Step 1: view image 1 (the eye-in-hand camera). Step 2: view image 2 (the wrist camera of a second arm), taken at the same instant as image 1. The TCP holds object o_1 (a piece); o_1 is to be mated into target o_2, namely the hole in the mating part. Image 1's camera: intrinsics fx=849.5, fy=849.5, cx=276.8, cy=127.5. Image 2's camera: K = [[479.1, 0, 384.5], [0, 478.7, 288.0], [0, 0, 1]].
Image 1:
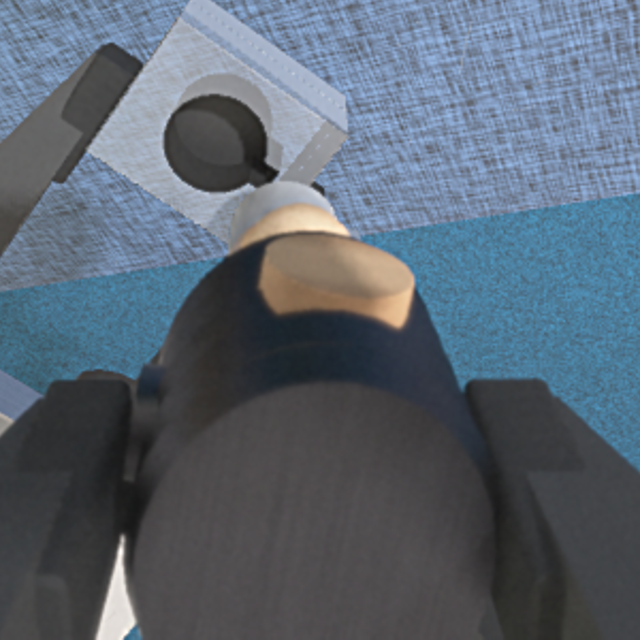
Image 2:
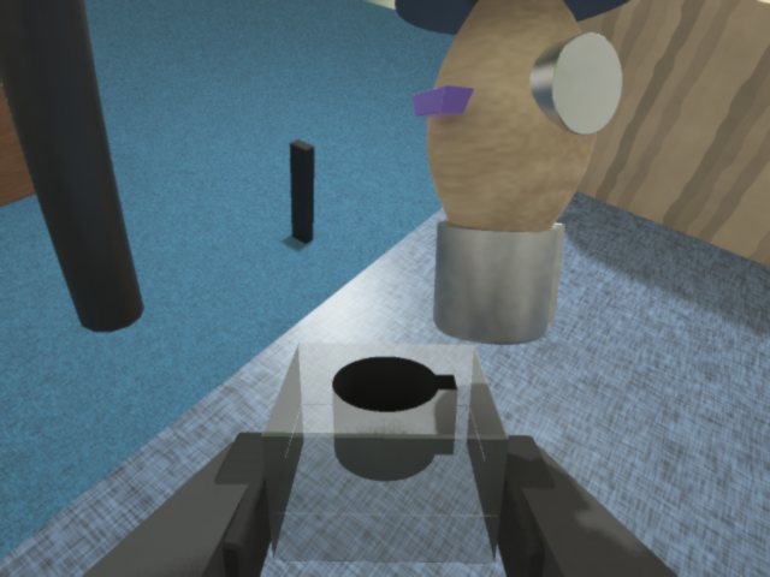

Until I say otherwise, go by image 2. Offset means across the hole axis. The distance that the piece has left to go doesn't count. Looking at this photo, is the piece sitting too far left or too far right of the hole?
It's sitting too far right.
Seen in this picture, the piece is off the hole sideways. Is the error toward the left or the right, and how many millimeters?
Toward the right, 16.1 mm
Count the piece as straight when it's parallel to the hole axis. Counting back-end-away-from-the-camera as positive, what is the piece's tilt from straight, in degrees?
6 degrees
